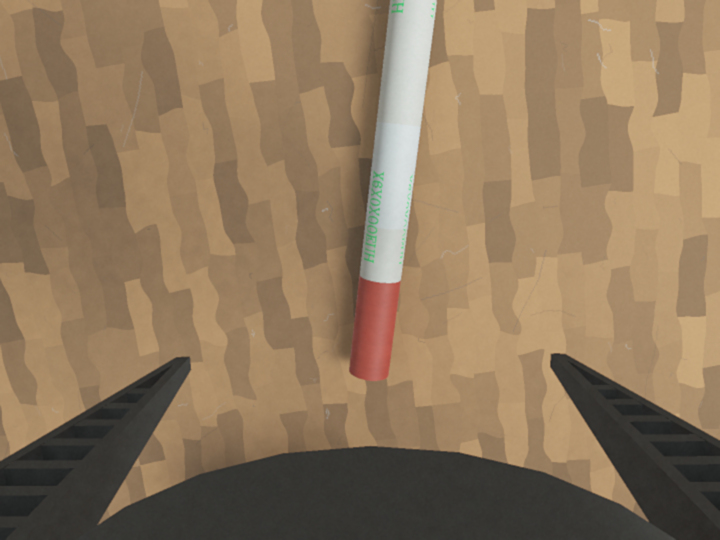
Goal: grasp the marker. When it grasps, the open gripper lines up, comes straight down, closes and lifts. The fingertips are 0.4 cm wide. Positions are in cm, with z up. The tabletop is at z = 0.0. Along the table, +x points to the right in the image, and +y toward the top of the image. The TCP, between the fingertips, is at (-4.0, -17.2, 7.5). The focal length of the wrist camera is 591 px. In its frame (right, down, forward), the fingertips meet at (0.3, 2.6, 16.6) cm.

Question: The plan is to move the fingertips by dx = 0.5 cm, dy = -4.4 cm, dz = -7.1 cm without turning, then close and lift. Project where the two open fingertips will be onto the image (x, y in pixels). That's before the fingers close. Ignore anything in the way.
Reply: (259, 394) and (502, 392)

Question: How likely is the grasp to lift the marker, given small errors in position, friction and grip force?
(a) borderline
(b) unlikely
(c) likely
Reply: b
